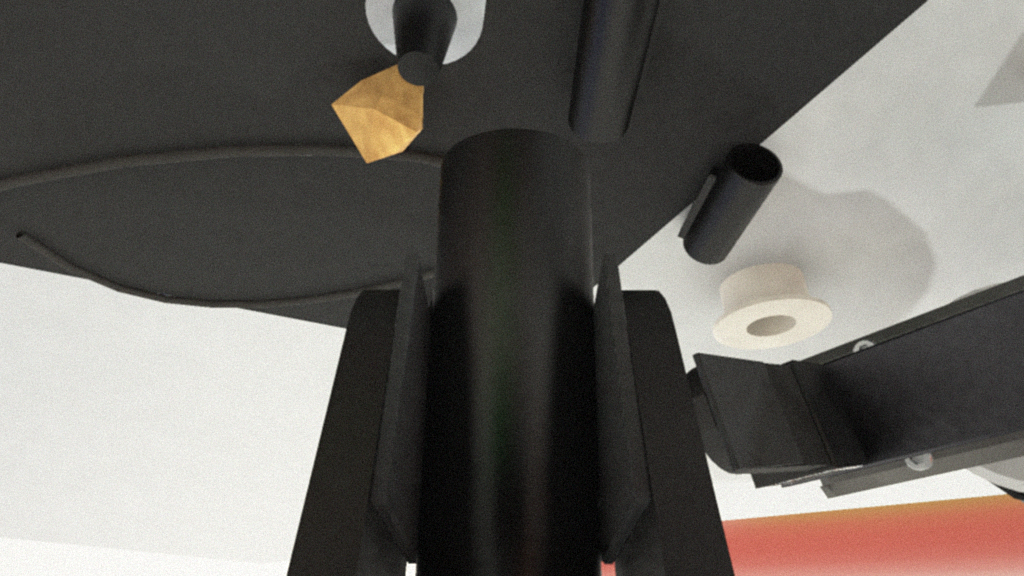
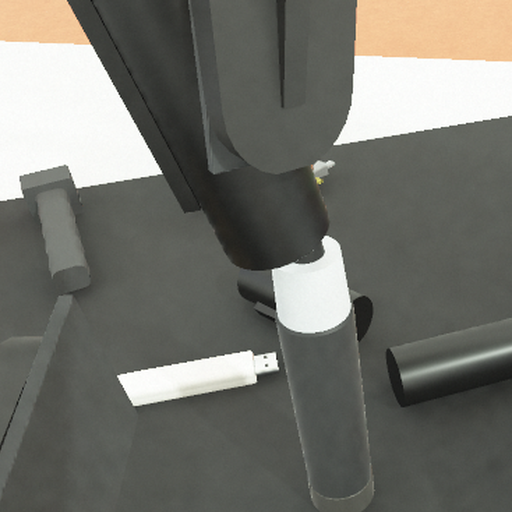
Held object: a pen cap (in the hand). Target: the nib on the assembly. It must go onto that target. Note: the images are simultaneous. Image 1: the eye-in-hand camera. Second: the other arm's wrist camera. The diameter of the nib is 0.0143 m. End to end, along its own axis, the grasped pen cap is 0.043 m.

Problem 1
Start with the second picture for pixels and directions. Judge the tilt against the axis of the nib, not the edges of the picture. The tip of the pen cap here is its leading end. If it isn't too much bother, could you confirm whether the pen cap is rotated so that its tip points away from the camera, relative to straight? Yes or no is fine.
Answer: Yes
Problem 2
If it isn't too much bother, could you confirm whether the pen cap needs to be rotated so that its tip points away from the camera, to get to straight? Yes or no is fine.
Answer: No
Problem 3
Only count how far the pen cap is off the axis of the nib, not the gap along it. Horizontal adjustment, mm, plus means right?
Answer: 4 mm
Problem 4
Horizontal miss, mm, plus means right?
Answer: -4 mm
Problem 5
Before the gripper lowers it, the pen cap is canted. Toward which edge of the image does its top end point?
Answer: Left
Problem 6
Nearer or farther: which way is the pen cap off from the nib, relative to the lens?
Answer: Nearer
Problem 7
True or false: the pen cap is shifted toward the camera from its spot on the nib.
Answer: True
